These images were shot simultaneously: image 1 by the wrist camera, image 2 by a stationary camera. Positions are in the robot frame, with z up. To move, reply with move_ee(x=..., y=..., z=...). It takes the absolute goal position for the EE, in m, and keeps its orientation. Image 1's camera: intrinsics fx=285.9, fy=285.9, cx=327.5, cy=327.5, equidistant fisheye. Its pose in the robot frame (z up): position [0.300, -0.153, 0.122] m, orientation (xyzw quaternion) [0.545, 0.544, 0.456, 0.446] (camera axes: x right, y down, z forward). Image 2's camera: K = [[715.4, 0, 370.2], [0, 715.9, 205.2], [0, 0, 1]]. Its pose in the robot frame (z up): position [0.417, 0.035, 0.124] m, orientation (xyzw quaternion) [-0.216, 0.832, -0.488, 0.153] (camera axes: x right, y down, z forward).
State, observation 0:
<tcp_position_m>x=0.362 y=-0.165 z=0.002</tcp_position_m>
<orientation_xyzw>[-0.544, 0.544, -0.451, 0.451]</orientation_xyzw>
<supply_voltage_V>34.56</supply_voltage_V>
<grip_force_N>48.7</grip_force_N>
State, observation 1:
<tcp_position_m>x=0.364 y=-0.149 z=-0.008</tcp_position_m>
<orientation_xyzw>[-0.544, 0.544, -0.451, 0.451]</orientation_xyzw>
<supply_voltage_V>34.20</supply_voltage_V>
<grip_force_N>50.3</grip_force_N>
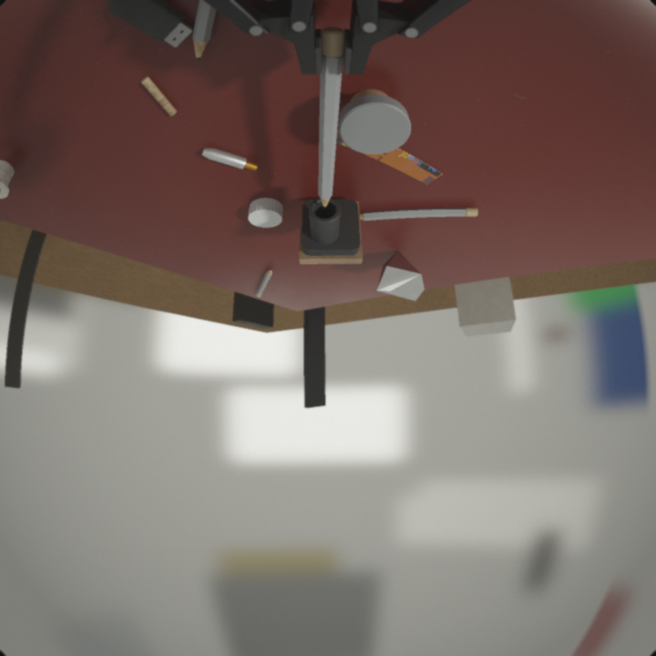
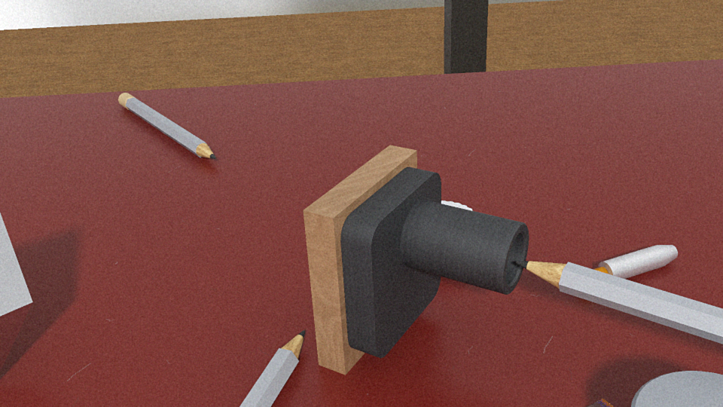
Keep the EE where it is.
move_ee(x=0.364, y=-0.149, z=-0.008)

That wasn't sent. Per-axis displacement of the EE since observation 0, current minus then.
x=0.002 y=0.016 z=-0.010

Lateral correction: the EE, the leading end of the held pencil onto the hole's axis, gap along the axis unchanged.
move_ee(x=0.364, y=-0.149, z=-0.007)
